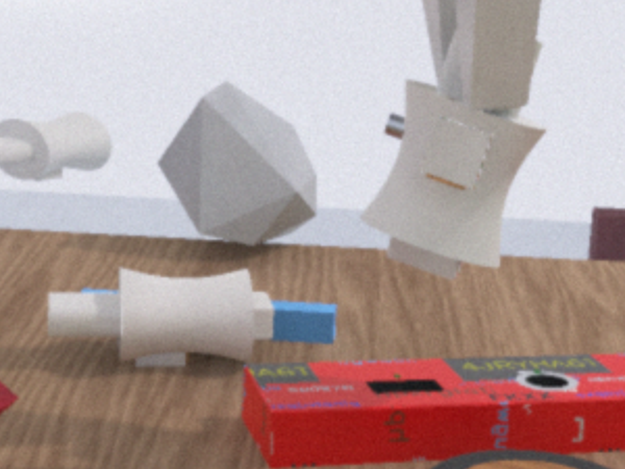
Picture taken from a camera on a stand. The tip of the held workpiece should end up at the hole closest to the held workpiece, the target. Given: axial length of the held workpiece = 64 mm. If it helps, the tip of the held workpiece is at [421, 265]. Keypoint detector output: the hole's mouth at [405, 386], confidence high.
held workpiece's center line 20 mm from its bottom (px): [446, 193]
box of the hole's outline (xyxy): [364, 378, 446, 393]
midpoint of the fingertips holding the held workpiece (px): [482, 104]
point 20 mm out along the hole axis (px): [409, 313]
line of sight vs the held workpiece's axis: 79 deg
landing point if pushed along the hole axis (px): [413, 388]
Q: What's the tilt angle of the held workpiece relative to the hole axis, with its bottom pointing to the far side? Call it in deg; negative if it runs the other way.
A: -2
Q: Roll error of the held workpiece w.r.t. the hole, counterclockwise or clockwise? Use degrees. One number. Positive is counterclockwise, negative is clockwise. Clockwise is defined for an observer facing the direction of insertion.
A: -25
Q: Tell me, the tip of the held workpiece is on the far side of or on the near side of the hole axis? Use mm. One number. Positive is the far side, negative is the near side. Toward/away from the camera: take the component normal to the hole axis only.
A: -1.7
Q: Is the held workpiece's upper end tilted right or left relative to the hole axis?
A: right
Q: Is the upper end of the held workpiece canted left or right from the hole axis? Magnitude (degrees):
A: 15 deg right
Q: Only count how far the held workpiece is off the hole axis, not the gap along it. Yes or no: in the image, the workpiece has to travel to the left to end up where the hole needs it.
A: Yes
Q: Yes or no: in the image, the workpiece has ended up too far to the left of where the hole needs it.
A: No
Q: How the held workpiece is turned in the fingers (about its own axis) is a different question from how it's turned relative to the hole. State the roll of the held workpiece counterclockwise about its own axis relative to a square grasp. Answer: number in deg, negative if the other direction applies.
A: -25
